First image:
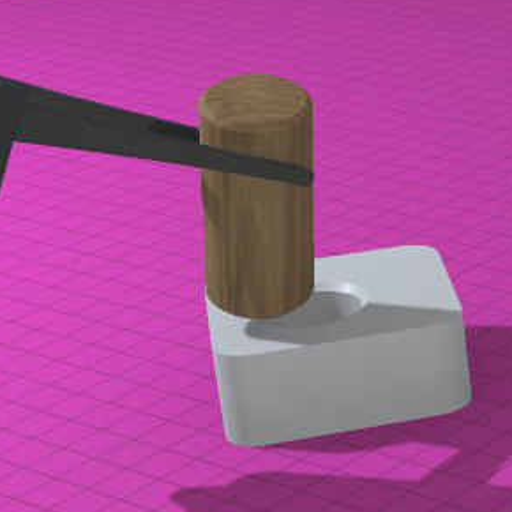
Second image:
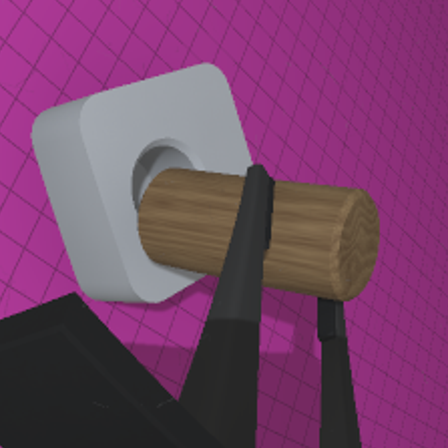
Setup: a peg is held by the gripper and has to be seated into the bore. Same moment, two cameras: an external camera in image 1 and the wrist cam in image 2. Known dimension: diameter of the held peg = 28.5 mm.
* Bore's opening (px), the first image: (308, 304)
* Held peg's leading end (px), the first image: (260, 291)
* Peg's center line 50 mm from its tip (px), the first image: (256, 134)
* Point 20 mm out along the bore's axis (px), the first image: (299, 236)
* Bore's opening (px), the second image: (172, 190)
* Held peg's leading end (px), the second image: (166, 215)
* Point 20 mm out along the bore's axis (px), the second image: (219, 183)
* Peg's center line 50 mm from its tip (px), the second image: (321, 240)
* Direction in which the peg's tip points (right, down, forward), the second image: [-0.86, -0.01, 0.51]
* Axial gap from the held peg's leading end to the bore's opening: 8 mm
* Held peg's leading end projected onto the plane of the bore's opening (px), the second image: (149, 217)
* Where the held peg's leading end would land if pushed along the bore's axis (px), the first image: (264, 317)
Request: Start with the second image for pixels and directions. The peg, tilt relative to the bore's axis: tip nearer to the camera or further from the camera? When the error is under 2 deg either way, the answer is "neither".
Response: Nearer
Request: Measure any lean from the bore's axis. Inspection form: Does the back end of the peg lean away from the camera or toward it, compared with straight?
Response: The back end leans 9° away from the camera.
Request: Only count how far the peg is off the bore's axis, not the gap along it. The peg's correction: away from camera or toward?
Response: Away from the camera.
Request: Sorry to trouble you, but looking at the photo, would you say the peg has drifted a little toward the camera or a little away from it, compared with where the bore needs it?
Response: toward
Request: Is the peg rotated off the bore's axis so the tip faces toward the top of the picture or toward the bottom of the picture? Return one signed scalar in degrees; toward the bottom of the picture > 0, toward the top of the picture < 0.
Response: -13
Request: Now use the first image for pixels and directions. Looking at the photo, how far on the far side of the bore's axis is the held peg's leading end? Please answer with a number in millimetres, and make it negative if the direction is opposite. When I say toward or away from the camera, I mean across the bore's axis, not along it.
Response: -5
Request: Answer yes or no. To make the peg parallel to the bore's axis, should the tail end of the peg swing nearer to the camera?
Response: No
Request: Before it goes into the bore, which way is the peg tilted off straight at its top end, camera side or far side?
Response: Camera side
